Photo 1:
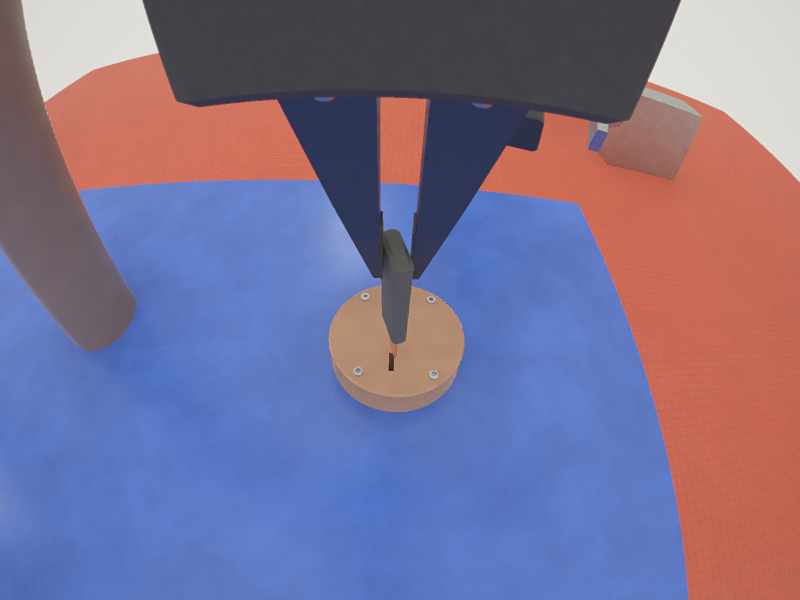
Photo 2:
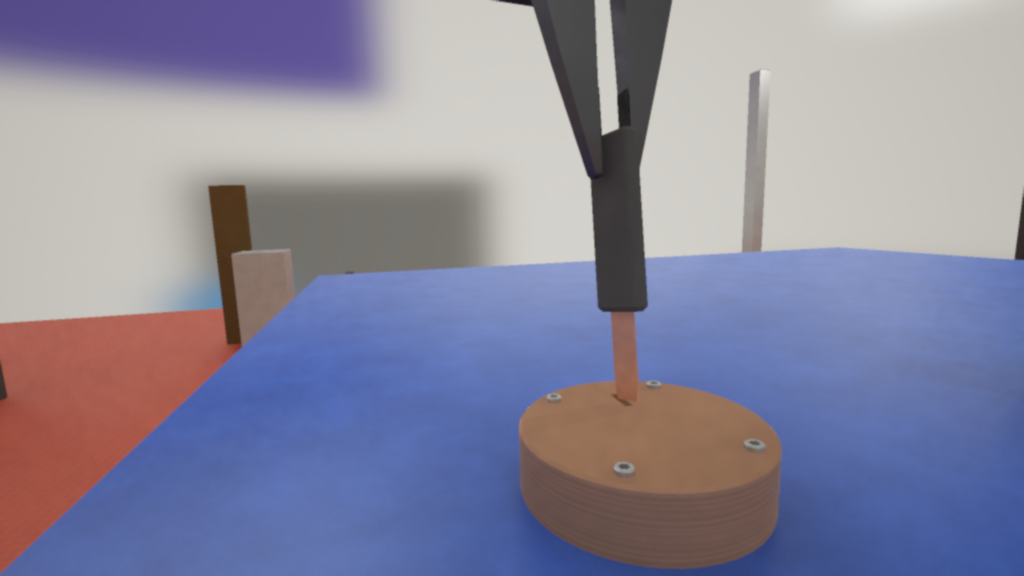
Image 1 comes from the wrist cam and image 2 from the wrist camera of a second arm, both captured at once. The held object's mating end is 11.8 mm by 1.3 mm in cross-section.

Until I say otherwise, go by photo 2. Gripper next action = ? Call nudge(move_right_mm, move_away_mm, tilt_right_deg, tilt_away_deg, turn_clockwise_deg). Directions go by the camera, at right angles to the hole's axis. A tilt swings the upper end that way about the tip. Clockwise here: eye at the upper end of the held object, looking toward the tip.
nudge(-2.5, 5.9, 4, -9, 20)
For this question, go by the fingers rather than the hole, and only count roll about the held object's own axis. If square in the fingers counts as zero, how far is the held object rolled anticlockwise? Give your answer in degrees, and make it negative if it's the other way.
+20
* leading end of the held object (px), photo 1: [392, 351]
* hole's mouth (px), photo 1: [391, 361]
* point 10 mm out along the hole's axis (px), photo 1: [391, 353]
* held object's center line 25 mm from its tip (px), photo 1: [393, 335]
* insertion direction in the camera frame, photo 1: [-0.05, 0.64, 0.77]
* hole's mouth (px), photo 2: [621, 399]
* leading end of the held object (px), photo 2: [627, 400]
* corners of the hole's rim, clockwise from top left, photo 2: [610, 394], [617, 393], [633, 405], [625, 406]
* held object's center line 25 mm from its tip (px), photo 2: [624, 339]
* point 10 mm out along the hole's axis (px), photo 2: [621, 377]
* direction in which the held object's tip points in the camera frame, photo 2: [0.06, 1.00, -0.01]
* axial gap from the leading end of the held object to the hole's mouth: 2 mm
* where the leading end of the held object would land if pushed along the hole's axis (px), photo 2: [627, 405]
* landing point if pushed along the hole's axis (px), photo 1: [392, 353]
